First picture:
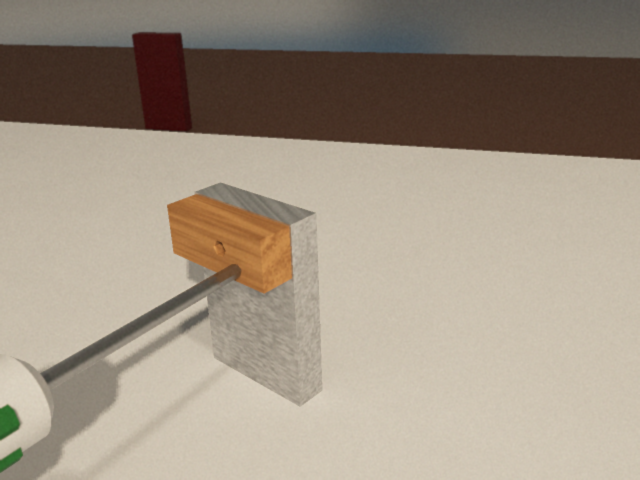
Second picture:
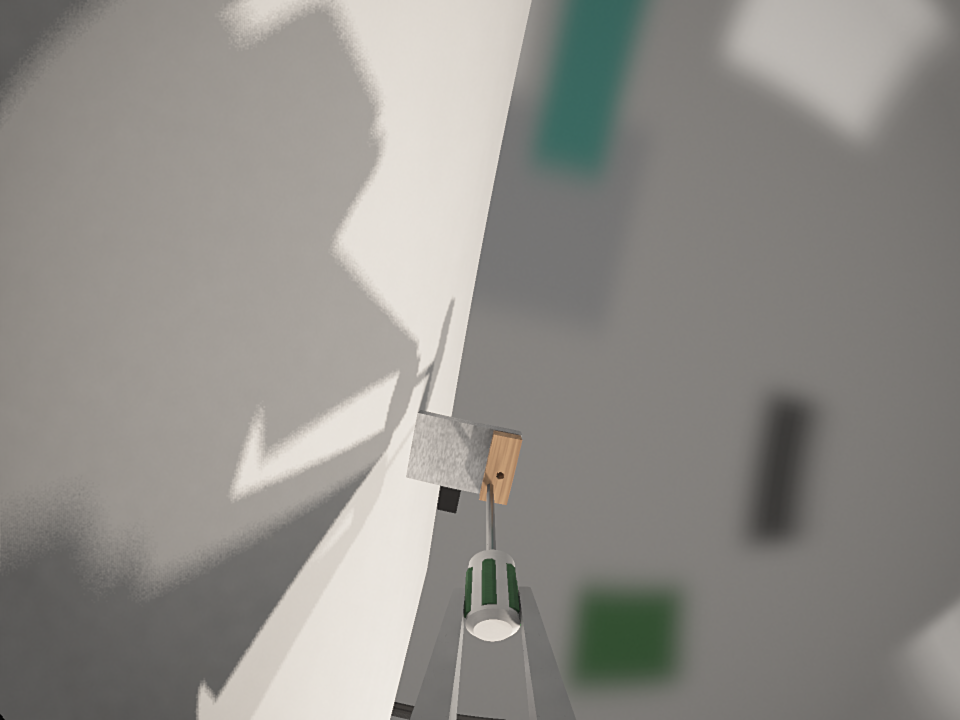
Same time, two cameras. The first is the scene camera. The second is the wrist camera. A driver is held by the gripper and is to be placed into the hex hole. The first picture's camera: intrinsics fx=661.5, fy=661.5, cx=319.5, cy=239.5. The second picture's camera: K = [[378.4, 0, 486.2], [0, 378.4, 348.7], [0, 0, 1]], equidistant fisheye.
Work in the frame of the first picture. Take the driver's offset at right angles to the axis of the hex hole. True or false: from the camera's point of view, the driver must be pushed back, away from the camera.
True
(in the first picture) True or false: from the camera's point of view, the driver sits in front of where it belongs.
True
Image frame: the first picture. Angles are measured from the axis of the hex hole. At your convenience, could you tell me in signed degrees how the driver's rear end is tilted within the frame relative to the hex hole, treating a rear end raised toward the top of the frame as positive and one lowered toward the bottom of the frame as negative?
-3°
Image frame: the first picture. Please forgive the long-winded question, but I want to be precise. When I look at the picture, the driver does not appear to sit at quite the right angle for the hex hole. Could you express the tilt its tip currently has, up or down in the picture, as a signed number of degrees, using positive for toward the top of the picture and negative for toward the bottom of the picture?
+3°
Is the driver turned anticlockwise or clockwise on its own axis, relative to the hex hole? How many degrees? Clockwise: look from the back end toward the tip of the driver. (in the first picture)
Can't tell exactly from this view: somewhere between 5 degrees clockwise and 24 degrees anticlockwise. I'd look again from closer, or from another side.
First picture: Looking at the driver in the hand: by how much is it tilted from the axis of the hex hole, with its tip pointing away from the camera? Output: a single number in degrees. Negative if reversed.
9
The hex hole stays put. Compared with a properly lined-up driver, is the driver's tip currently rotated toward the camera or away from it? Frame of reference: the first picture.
The tip is rotated 9° away from the camera.
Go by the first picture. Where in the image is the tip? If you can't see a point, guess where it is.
(236, 269)
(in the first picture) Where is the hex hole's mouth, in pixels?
(219, 248)
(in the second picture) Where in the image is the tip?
(490, 485)
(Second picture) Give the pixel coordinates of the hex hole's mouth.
(500, 475)
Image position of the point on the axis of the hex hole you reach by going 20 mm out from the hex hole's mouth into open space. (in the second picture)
(500, 487)
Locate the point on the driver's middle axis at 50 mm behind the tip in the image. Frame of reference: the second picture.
(491, 536)
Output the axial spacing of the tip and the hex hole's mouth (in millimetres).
0.5 mm
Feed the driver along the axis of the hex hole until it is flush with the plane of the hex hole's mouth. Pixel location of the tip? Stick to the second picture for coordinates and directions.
(490, 485)
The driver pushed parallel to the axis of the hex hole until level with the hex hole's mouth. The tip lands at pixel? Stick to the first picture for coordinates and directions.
(237, 269)
